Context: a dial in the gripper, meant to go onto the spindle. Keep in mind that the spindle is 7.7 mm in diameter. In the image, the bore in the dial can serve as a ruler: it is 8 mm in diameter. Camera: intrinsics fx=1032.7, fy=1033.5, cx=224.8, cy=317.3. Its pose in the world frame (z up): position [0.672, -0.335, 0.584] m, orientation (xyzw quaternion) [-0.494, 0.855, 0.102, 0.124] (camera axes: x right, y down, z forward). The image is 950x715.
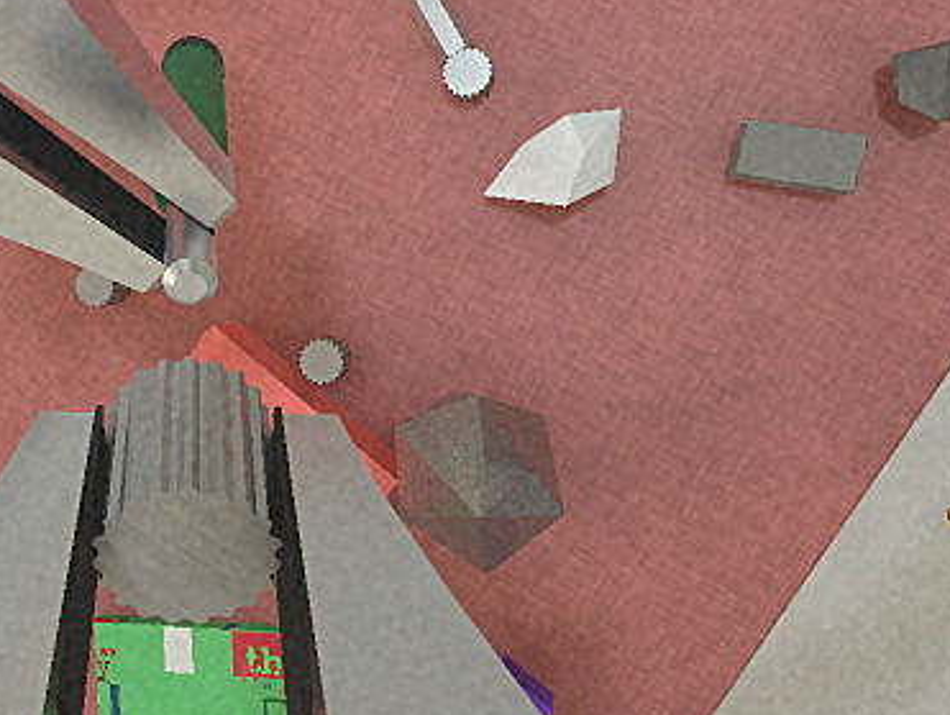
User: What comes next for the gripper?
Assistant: It's lined up and straight, so slide it straight on.

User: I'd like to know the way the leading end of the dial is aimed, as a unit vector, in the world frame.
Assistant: [0.58, 0.00, -0.82]

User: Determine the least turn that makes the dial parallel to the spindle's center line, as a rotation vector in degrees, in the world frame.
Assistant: [0, 0, 0]

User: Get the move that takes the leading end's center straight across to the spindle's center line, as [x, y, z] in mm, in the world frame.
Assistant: [0.0, 0.0, 0.0]

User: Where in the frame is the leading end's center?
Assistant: (188, 423)

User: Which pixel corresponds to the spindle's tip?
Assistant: (190, 287)

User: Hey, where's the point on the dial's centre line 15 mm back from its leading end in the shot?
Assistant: (187, 515)

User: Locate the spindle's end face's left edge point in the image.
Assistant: (173, 287)

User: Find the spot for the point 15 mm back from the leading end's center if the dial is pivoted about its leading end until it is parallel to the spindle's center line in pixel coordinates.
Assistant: (187, 515)

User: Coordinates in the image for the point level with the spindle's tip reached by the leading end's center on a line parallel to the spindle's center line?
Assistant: (190, 287)

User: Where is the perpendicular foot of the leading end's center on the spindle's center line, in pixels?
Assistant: (188, 423)

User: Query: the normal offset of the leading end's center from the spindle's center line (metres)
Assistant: 0.0000 m
